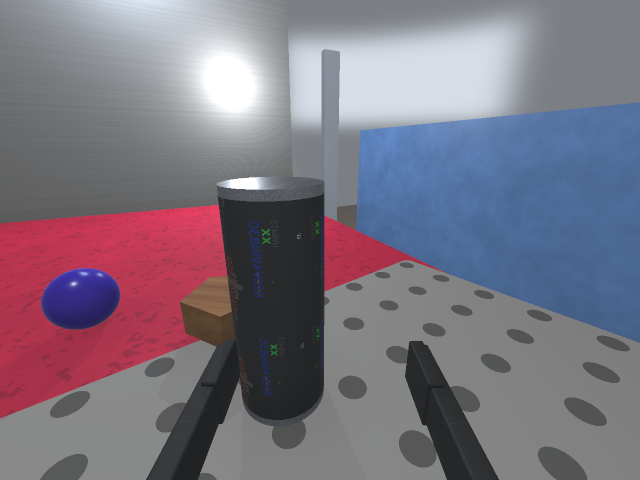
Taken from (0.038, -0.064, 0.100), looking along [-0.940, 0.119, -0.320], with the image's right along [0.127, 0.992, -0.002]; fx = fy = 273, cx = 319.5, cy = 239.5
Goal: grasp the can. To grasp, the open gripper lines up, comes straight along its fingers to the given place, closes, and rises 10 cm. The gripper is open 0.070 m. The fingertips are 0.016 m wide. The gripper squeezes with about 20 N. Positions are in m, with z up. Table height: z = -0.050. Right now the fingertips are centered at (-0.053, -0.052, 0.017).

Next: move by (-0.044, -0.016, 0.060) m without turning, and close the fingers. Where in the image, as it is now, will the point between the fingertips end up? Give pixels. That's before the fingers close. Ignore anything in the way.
(277, 197)

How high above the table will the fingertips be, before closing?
0.127 m

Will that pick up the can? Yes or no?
Yes

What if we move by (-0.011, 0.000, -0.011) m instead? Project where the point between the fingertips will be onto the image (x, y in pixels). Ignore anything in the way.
(319, 360)

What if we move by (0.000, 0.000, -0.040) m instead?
(322, 428)

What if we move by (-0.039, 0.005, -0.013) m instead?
(322, 326)
